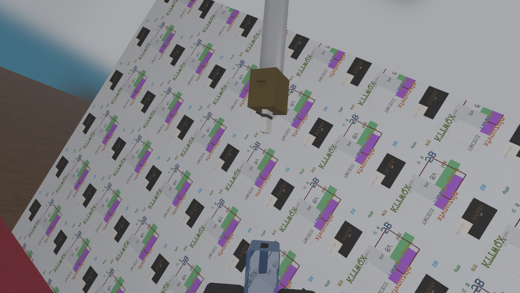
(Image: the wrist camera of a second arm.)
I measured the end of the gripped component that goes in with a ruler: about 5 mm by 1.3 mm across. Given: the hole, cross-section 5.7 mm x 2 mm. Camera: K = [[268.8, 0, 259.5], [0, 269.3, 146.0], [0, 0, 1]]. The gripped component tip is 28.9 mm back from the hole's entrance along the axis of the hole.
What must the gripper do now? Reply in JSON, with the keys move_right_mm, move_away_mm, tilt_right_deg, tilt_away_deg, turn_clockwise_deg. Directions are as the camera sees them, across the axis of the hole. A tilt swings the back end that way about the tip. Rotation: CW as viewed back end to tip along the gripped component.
{"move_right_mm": 1.5, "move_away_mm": -0.2, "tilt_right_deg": -1, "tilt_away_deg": 2, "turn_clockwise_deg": -21}
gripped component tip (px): [266, 132]
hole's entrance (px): [264, 245]
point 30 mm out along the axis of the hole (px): [271, 128]
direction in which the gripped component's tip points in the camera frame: [-0.08, 0.99, -0.07]
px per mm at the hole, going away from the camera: 1.0
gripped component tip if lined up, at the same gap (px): [271, 133]
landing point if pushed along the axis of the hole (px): [258, 244]
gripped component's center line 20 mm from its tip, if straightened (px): [270, 61]
